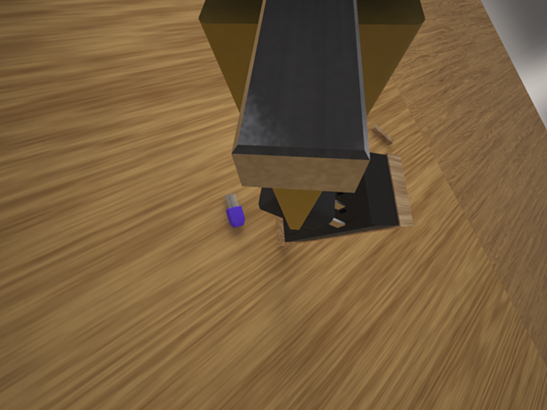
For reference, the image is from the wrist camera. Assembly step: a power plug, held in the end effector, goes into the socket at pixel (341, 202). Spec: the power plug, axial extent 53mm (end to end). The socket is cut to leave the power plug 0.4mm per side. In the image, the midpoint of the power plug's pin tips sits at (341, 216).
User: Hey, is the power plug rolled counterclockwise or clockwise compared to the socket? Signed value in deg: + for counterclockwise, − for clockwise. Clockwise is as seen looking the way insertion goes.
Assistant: 8
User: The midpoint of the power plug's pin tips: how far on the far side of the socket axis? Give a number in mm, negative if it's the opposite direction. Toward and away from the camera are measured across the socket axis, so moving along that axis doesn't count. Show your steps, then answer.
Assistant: Tip at (341, 216), socket at (341, 202)
Gap along the axis ≈ 10.2 mm
Pushed straight in, it lands at (354, 216)
Its miss has a component of 13.0 px toward the camera
Scale that way ≈ 1.06 px/mm
Offset = 13.0 / 1.06 = 12.3 mm
So: -12.3
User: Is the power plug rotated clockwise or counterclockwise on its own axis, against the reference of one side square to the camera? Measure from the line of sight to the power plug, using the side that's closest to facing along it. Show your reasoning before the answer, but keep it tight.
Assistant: Across its tip, its midline runs from (341, 226) to (342, 206)
Square to the camera, that would run from (336, 226) to (346, 206)
So it's rolled about 35° counterclockwise
So: counterclockwise
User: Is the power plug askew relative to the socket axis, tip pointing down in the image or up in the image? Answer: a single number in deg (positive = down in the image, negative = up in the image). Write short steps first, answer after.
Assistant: Tip at (341, 216)
10 mm back along its center line: (329, 210)
If it were straight, that would be at (329, 216)
The difference has a component of 5.6 px up in the image
At about 1.64 px/mm, that's 5.6 / 1.64 = 3.4 mm
Its back end leans asin(3.4 / 10) = 20° that way, so its tip points down in the image
So: 20
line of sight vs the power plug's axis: 51°
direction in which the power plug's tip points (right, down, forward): [0.84, 0.35, 0.41]
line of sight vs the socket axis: 48°
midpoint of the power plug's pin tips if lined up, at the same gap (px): (329, 202)
